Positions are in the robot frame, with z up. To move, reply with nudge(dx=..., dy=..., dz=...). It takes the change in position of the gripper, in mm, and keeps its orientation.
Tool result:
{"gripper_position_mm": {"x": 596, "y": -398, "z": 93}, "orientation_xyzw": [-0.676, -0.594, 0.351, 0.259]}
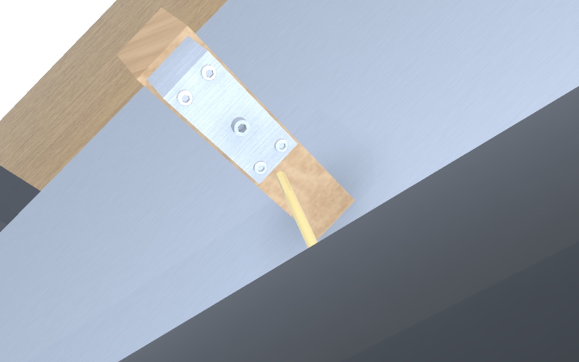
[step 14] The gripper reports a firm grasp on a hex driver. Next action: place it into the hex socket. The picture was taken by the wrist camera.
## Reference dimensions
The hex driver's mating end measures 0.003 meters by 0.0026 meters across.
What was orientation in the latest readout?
[-0.676, -0.594, 0.351, 0.259]
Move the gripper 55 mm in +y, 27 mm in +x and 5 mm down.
nudge(dx=27, dy=55, dz=-5)
